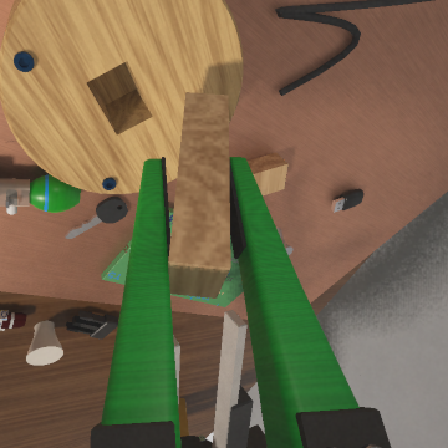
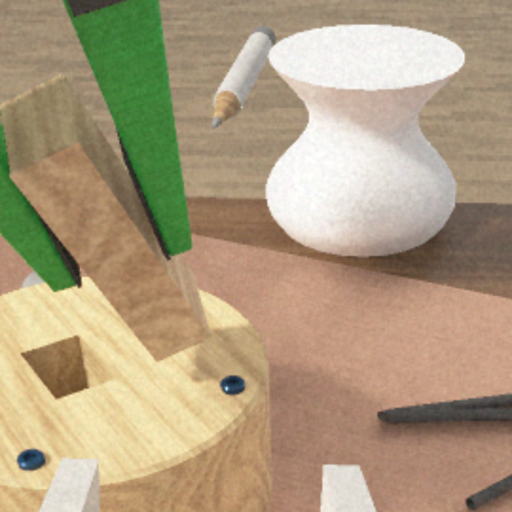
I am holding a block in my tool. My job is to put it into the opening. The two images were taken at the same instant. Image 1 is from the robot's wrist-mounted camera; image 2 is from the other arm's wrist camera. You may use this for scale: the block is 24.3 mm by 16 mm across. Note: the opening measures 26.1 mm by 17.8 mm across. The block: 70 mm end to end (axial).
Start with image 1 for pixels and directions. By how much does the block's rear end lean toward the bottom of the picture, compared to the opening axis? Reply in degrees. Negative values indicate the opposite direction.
15
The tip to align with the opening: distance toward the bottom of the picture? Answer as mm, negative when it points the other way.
-4.9
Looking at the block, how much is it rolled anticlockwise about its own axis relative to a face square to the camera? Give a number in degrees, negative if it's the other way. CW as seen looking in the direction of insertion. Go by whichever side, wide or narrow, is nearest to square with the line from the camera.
-4
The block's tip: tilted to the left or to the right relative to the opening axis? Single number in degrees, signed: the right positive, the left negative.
22
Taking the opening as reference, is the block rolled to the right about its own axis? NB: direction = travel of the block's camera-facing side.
yes
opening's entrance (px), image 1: (121, 100)
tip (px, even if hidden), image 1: (203, 117)
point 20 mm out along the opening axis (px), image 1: (132, 122)
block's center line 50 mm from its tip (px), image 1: (198, 223)
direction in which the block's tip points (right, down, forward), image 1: [0.11, -0.82, 0.56]
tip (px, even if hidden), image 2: (176, 317)
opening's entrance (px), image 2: (67, 365)
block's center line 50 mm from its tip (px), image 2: (82, 187)
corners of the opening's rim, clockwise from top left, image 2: (20, 353), (78, 334), (117, 378), (56, 399)
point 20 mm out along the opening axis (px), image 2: (56, 302)
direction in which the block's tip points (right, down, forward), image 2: [0.34, 0.47, 0.81]
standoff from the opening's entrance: 14.5 mm
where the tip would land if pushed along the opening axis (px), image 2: (180, 363)
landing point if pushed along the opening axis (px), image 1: (190, 103)
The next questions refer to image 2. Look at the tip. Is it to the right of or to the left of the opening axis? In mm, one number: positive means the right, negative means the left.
30.5
